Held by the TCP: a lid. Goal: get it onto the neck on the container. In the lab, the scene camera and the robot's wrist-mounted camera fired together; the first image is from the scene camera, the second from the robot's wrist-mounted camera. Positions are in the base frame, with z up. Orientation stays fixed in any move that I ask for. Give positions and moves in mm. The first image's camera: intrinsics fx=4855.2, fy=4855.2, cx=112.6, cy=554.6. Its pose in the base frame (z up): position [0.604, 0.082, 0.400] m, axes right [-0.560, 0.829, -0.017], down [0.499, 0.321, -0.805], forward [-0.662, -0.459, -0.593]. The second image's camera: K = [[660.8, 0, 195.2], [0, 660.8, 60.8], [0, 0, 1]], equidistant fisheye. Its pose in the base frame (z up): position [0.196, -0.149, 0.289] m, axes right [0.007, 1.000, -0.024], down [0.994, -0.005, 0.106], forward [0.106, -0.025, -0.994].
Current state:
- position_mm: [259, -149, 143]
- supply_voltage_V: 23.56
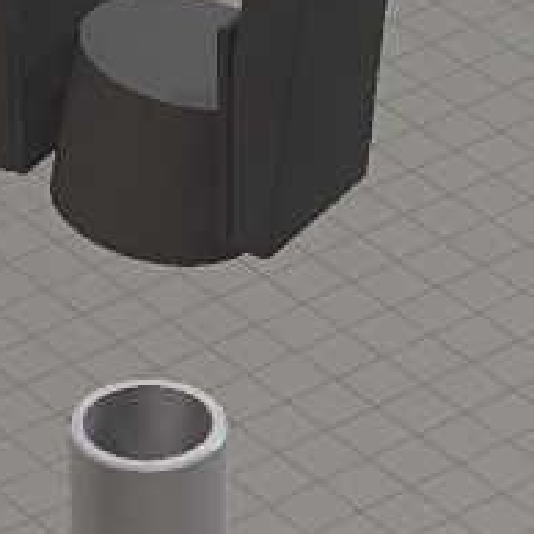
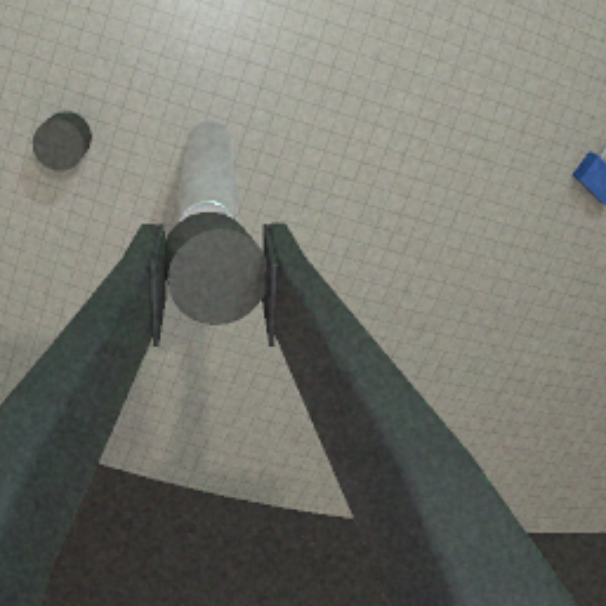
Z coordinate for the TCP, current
143 mm
